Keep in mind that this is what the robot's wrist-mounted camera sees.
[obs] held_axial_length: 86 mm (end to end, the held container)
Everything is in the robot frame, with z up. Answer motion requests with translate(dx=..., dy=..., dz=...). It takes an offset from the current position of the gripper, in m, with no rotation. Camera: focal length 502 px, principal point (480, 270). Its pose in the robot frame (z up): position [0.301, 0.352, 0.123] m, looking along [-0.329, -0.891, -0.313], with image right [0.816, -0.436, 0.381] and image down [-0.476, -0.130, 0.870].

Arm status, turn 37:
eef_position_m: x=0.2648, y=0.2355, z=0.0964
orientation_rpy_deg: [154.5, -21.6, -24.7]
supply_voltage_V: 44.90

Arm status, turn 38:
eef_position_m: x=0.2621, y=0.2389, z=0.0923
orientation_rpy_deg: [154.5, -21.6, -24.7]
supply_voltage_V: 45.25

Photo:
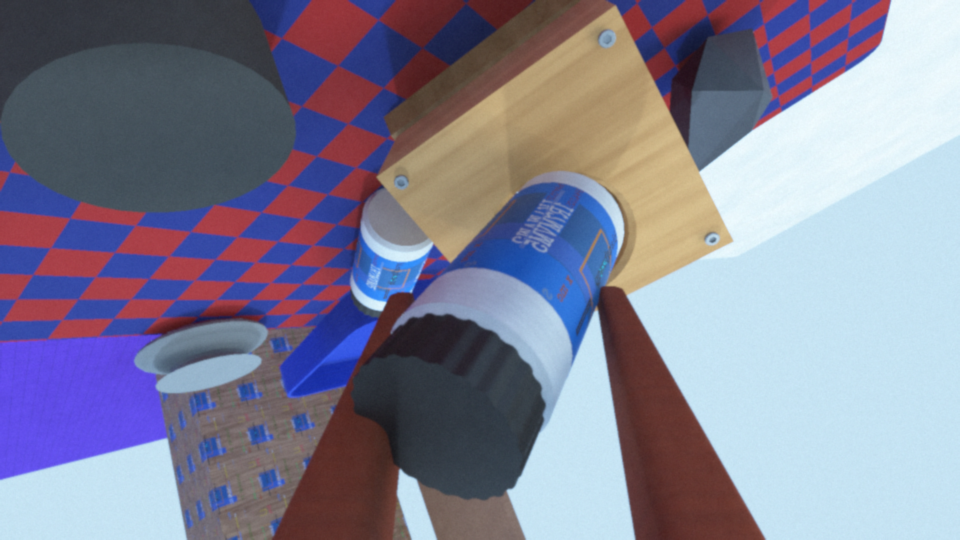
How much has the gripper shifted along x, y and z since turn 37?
x=-0.0027, y=0.0034, z=-0.0041
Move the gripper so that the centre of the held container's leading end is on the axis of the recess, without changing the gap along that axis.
translate(dx=-0.0057, dy=-0.0060, dz=0.0057)
